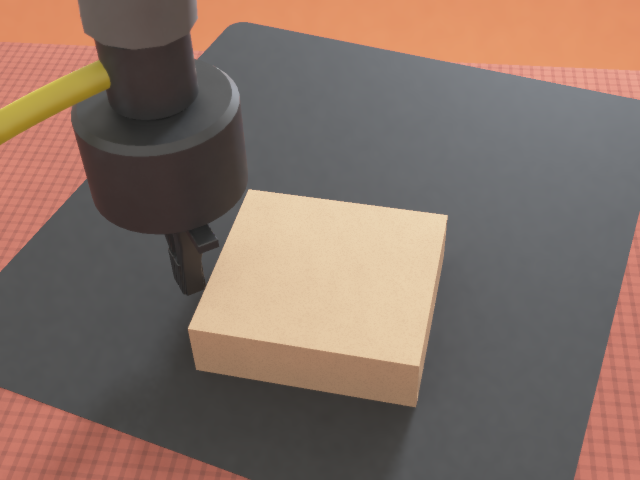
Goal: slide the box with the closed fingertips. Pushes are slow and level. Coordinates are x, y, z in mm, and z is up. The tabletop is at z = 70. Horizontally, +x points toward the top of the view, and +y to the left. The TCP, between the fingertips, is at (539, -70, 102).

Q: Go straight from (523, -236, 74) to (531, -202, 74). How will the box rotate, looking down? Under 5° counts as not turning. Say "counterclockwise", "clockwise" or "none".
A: none
